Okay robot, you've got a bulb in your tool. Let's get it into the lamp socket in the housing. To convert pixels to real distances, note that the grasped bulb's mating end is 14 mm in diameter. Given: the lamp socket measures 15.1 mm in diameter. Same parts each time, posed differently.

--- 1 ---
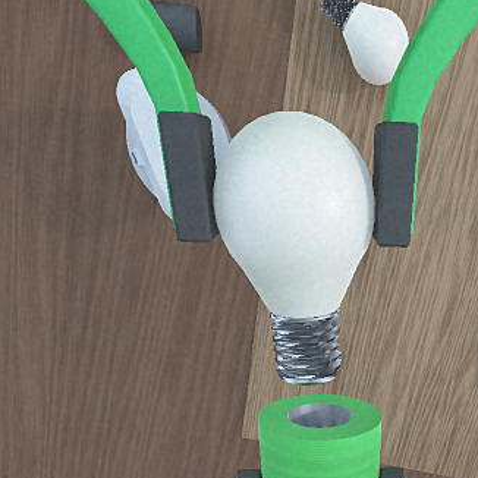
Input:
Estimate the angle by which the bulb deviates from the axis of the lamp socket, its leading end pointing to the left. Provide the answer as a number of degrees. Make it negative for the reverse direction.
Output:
-3
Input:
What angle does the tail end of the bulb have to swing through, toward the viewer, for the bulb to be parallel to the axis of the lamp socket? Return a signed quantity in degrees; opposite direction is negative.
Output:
-7
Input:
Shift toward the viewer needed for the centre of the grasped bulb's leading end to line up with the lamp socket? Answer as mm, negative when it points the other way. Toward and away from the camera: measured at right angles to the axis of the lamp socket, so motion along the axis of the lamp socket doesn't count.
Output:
-4
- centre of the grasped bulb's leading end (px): x=309, y=372
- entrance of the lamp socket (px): x=320, y=415

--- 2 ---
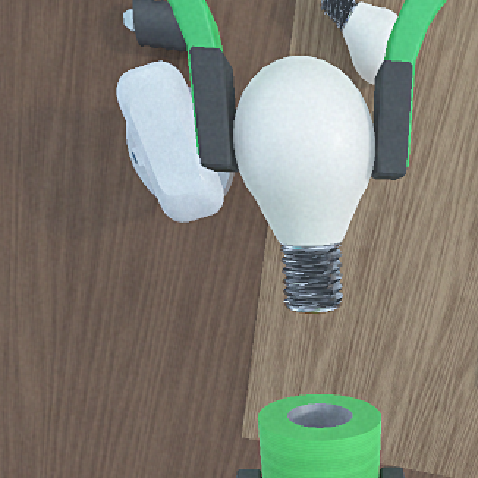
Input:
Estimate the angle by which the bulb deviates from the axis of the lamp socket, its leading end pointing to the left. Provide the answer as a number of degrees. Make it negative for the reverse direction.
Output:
-2
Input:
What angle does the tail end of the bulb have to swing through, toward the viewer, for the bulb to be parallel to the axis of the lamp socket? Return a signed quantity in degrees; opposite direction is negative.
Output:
-5
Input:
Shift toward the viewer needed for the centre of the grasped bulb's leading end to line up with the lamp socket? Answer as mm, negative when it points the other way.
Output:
14
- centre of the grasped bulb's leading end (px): x=314, y=305
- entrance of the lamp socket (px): x=320, y=415

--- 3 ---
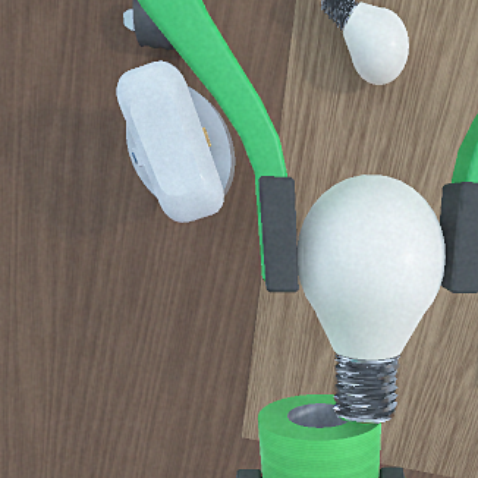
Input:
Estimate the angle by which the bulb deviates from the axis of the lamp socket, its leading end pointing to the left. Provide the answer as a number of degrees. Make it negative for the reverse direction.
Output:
1
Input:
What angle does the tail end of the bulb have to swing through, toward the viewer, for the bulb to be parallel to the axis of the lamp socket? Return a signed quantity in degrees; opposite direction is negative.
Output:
-1
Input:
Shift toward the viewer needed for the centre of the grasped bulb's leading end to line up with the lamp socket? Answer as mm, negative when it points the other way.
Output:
-5
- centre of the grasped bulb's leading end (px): x=364, y=412
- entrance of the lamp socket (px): x=320, y=415

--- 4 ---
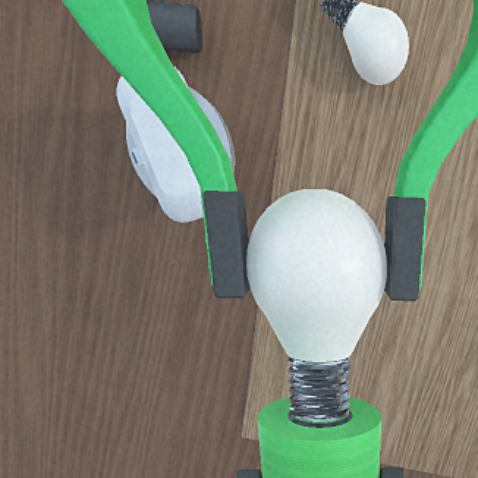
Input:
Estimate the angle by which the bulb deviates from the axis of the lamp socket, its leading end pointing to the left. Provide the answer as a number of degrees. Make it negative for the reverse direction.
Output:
0
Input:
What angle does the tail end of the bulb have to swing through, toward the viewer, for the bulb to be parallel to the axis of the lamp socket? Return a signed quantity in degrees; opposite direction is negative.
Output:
0
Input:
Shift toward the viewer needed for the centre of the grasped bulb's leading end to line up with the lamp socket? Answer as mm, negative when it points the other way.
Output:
0
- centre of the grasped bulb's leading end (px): x=320, y=413
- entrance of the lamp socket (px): x=320, y=415

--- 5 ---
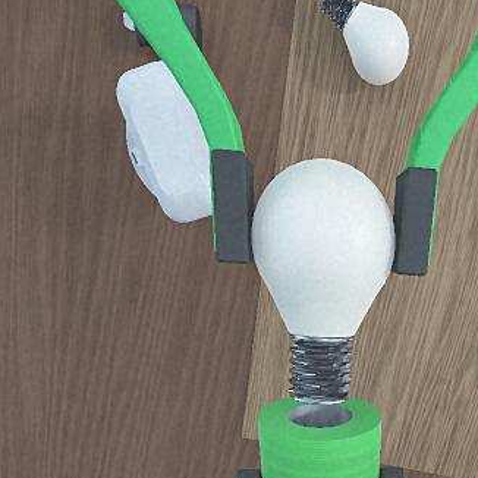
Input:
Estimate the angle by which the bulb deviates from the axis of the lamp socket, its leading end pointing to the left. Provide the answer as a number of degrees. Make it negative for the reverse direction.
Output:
3
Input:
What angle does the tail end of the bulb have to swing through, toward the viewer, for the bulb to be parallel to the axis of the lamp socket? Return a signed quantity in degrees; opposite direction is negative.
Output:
5
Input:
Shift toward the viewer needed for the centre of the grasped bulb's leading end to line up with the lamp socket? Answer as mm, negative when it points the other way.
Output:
-3
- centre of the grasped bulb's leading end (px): x=319, y=397
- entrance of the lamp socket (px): x=320, y=415

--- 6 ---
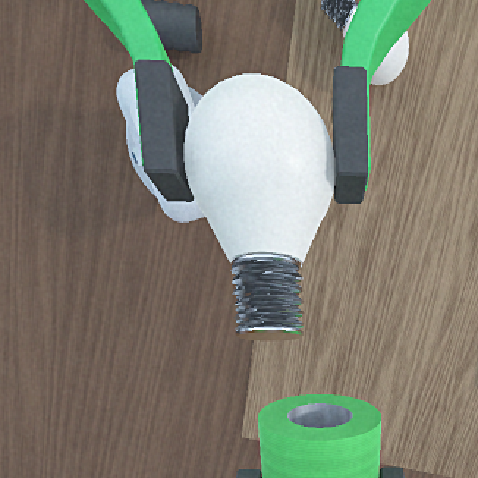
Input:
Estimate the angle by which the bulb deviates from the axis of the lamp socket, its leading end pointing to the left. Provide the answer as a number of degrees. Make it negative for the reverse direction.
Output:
0
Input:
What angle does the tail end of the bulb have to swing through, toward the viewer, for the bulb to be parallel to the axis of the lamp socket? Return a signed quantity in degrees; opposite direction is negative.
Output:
21
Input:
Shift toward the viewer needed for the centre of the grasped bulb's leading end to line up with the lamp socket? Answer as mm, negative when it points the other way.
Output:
-6
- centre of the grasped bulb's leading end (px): x=270, y=336
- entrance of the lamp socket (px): x=320, y=415

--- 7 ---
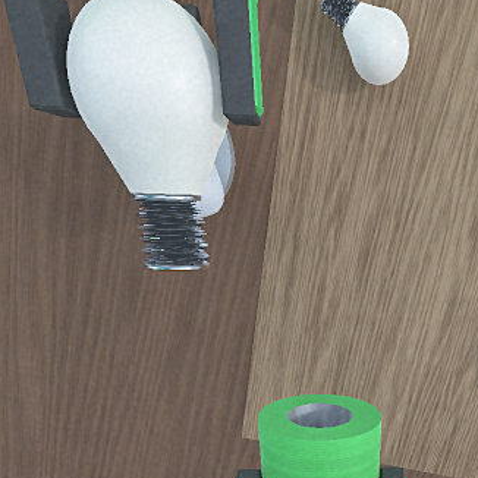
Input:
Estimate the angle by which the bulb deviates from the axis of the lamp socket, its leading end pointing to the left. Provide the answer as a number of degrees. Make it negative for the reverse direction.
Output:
0
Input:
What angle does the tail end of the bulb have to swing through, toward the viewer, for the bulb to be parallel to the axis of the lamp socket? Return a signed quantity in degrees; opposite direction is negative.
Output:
0
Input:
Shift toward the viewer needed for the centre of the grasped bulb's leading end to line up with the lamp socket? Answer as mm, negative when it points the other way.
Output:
16
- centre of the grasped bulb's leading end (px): x=178, y=267
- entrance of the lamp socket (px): x=320, y=415
